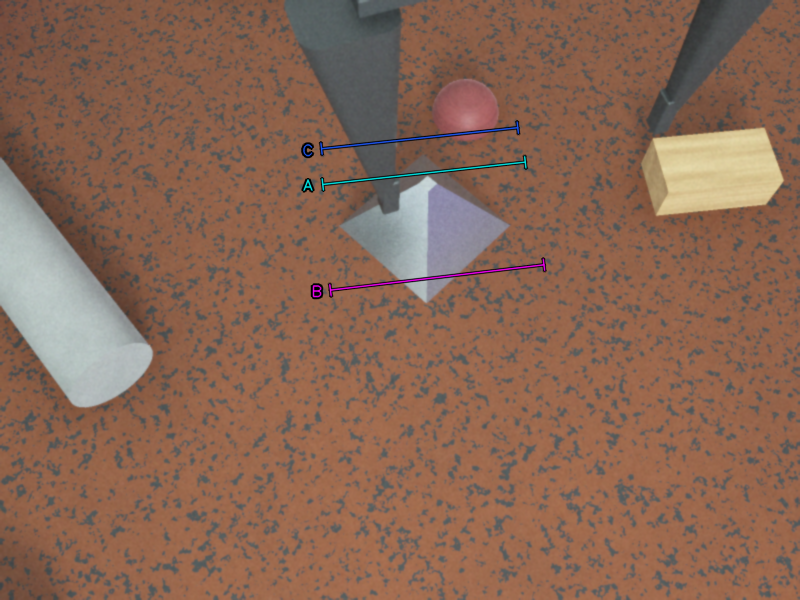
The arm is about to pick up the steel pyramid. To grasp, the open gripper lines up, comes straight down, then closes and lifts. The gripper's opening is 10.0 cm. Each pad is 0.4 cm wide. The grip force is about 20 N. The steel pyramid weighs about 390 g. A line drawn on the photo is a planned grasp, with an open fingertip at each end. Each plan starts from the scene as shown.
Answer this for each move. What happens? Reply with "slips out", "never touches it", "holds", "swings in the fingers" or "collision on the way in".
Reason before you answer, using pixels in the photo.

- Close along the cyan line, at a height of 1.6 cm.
Open fingertips: [322, 184] and [525, 162]
Way in: clear.
The fingers overlap it by 0.8 cm from their tips.
They meet a corner or a slope.
That's too steep for friction to hold.
Answer: slips out

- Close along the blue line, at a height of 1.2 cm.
Open fingertips: [321, 148] and [517, 127]
Way in: clear.
Between the pads: nothing. They close 1.3 cm to the side of it.
Answer: never touches it
